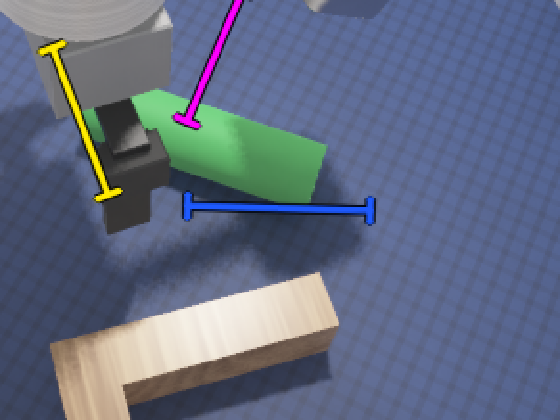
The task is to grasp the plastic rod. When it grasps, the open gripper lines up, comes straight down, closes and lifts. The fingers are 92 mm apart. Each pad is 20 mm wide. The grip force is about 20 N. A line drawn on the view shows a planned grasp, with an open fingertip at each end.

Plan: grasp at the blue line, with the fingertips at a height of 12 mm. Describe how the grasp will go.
A finger catches its edge, and pushes it aside.
